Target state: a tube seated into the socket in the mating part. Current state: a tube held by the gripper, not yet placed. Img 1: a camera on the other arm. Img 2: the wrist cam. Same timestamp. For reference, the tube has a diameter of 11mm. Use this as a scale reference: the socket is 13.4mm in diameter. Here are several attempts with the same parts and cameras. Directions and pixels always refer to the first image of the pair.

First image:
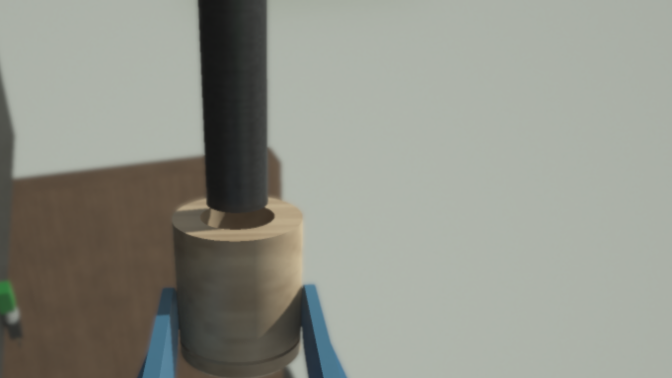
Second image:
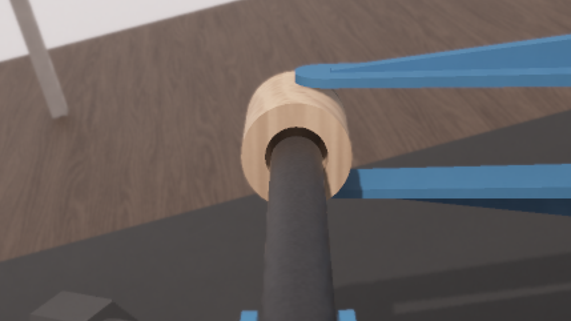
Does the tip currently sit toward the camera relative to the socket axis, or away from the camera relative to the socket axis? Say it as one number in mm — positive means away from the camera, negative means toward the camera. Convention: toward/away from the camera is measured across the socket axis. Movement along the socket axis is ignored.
0

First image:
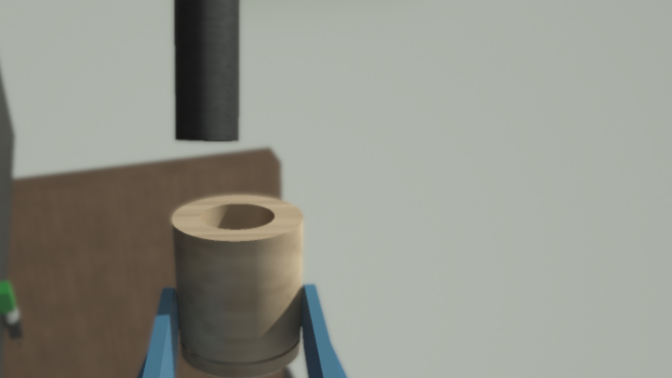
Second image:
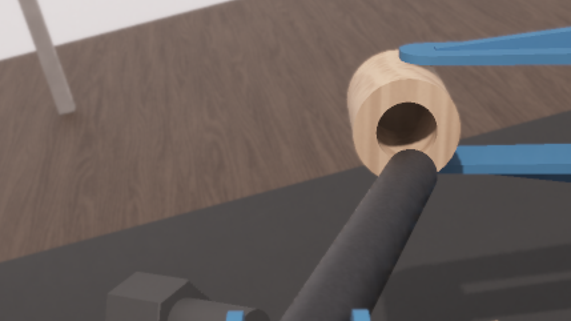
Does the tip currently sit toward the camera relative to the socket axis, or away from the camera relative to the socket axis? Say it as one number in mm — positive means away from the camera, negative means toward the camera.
0

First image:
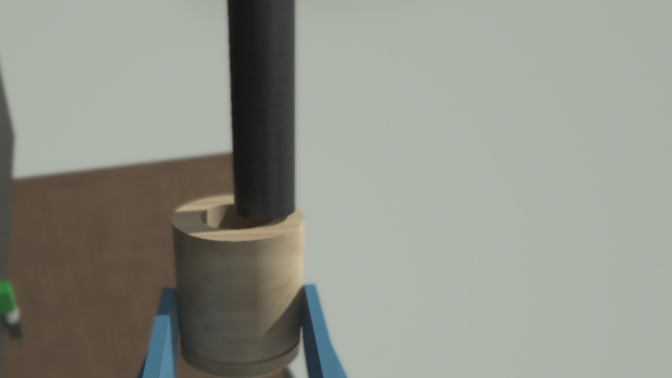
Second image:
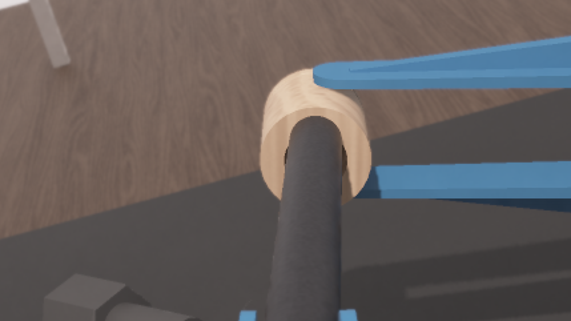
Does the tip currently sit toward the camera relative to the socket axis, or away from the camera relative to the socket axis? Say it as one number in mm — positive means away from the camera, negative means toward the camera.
0
